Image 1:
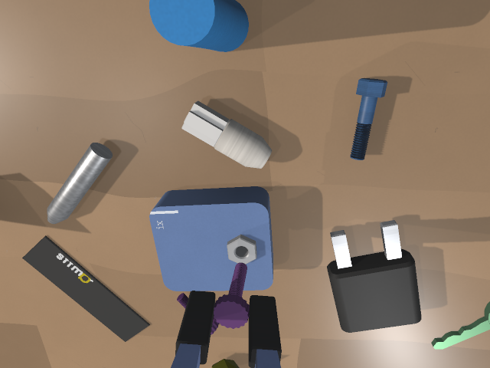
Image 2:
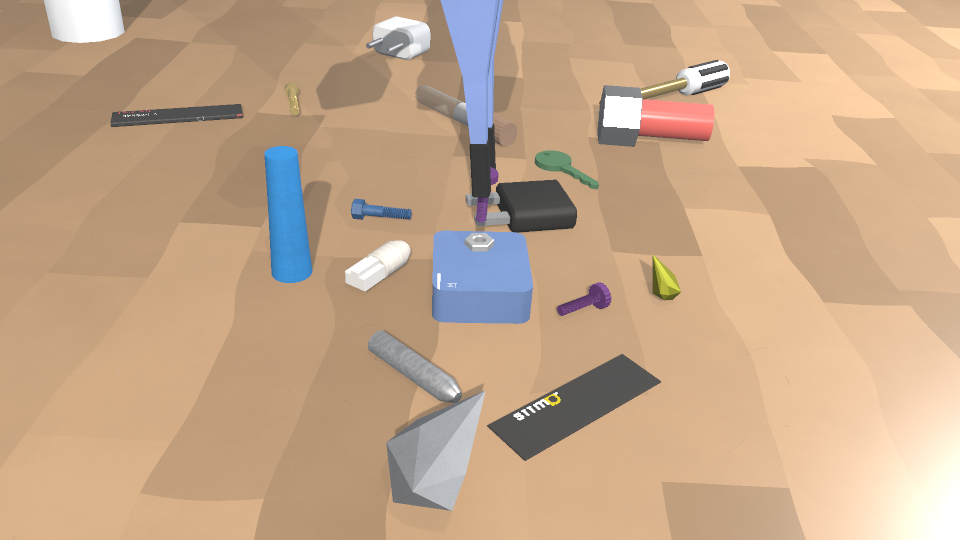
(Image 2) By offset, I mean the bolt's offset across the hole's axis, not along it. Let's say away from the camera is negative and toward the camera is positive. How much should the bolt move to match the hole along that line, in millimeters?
+0.8 mm
